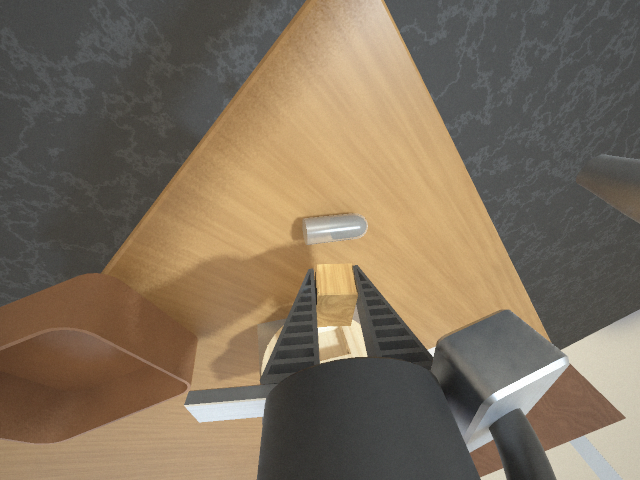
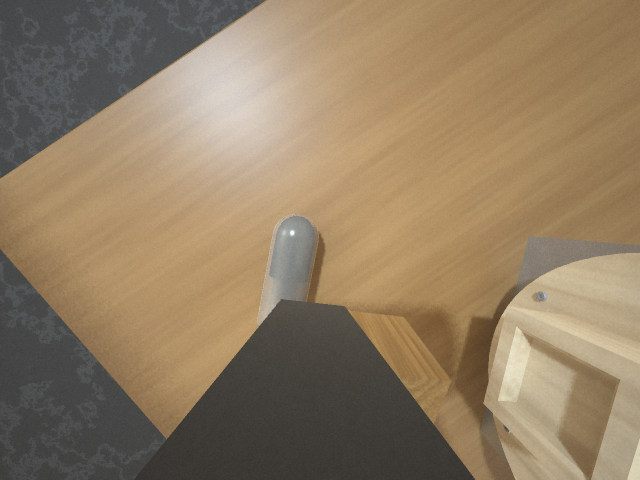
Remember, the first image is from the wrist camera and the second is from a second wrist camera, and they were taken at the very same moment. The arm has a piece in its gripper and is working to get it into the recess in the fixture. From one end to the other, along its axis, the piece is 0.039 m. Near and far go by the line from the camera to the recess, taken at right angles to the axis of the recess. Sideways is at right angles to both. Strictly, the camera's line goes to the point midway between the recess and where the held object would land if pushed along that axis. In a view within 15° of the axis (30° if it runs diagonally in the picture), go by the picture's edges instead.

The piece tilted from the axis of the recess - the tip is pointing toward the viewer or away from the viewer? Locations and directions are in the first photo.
away

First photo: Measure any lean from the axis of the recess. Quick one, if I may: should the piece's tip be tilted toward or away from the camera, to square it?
Toward

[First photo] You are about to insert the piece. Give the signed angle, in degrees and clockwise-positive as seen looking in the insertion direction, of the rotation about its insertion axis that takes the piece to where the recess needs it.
-10.2°

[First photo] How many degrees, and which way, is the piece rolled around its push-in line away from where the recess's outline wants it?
10.2° clockwise.

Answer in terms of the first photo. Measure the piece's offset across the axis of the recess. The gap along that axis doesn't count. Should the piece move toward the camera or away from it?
away

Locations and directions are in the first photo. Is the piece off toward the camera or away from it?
toward
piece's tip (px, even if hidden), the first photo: [331, 311]
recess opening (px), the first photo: [329, 341]
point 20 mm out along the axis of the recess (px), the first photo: [330, 327]
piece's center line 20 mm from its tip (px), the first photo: [333, 295]
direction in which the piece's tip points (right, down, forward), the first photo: [-0.04, 0.74, 0.67]
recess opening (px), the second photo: [546, 392]
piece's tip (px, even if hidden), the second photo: [413, 379]
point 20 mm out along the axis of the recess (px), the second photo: [484, 384]
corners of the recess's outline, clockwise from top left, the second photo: [518, 331], [612, 381], [584, 477], [501, 400]
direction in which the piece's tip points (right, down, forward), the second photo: [0.97, 0.16, 0.16]
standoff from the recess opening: 42 mm
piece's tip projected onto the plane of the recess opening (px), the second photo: [548, 396]
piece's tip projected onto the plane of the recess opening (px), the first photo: [329, 342]

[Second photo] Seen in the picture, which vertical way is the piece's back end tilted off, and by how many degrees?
Down, 2.3°

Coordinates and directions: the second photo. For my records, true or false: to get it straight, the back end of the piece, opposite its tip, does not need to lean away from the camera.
False

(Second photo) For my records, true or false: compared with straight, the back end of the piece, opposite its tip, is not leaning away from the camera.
True
